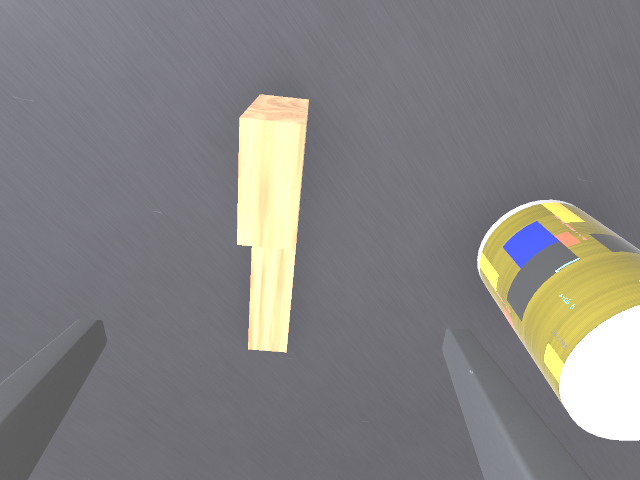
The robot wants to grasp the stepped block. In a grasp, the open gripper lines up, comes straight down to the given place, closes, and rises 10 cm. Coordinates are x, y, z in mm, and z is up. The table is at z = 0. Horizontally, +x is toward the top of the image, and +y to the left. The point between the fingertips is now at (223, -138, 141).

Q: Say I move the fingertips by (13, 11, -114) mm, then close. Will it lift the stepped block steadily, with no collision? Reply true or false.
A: true

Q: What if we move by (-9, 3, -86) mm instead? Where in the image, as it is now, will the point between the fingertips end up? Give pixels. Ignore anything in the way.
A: (285, 235)

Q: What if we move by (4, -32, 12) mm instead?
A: (391, 349)

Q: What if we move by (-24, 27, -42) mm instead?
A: (222, 314)
